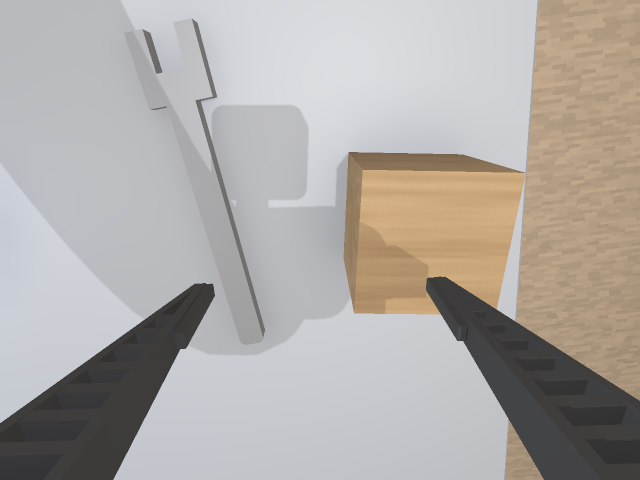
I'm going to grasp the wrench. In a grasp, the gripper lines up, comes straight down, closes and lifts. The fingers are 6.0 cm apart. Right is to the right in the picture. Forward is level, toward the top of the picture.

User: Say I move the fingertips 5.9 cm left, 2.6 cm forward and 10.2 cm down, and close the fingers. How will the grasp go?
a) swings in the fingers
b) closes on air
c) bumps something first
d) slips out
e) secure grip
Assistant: e

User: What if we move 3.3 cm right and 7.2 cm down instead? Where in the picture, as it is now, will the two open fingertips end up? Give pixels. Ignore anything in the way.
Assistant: (325, 216) and (451, 213)

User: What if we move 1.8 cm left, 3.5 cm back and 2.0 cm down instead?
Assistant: (189, 349) and (352, 345)

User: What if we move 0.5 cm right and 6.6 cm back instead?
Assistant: (248, 460) and (420, 455)

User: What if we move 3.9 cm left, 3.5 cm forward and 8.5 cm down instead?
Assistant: (171, 139) and (298, 135)
